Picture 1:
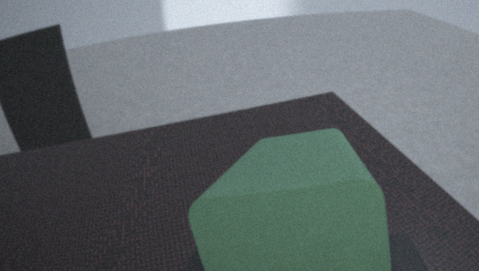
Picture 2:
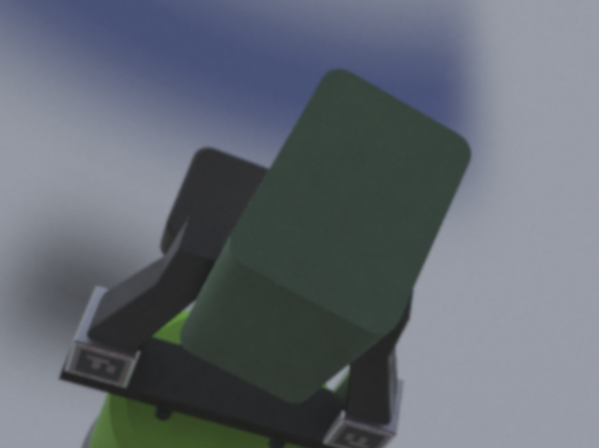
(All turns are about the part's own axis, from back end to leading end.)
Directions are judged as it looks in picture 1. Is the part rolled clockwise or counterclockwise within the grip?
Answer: counterclockwise

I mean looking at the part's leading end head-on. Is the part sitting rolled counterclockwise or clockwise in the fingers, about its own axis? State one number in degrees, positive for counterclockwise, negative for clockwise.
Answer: -11

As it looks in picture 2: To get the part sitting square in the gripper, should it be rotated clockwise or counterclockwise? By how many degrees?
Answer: counterclockwise, 11°

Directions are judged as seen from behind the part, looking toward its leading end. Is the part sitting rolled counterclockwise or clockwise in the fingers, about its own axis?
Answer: counterclockwise
